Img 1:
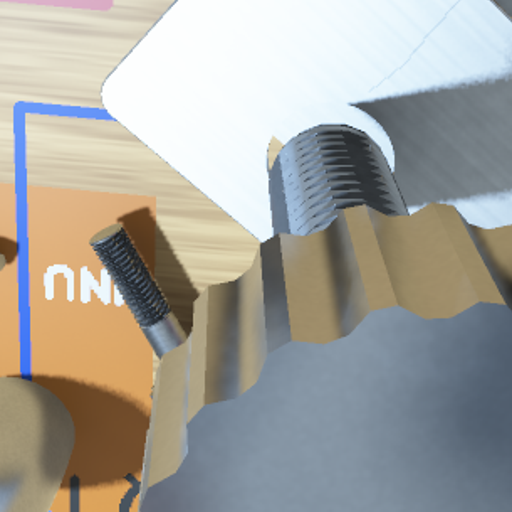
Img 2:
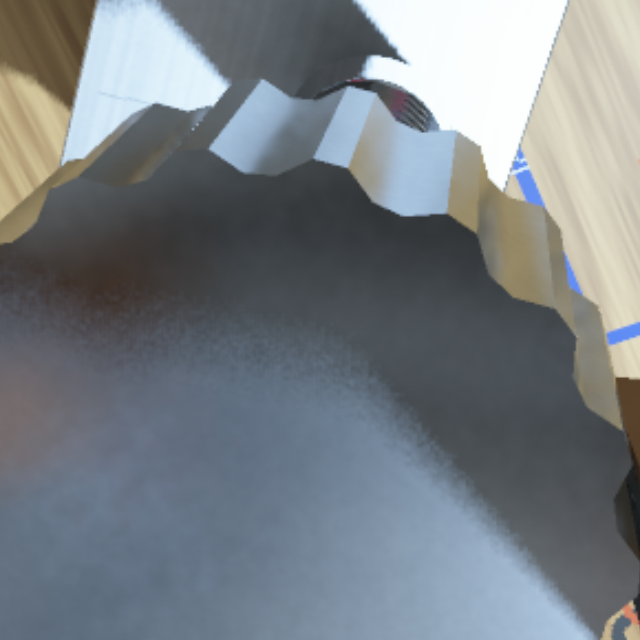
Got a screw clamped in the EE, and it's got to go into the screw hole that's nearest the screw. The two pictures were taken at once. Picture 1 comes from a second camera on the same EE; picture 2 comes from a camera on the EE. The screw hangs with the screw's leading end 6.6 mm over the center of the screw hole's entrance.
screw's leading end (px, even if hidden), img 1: (329, 179)
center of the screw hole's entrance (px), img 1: (330, 163)
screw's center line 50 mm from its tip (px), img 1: (369, 336)
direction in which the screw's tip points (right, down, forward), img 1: [-0.14, -0.32, 0.94]
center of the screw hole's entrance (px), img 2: (368, 135)
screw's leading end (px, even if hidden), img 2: (367, 152)
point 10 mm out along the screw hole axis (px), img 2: (367, 166)
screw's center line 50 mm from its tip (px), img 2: (316, 302)
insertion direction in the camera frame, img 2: [0.09, -0.29, 0.95]
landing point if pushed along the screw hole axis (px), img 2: (368, 132)
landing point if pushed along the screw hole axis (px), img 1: (332, 164)

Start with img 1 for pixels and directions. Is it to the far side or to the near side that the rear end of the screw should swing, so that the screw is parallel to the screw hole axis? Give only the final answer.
far side

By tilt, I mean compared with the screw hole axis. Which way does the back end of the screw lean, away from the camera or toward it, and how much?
Toward the camera, 2 degrees.

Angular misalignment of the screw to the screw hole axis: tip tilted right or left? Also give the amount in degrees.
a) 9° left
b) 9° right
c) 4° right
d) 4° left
a

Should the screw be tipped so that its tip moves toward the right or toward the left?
Its tip should move toward the right.

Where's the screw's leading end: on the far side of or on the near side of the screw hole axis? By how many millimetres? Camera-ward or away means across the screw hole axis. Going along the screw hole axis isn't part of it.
far side, 0.1 mm

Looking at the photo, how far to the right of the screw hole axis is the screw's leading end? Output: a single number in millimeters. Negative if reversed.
0.3
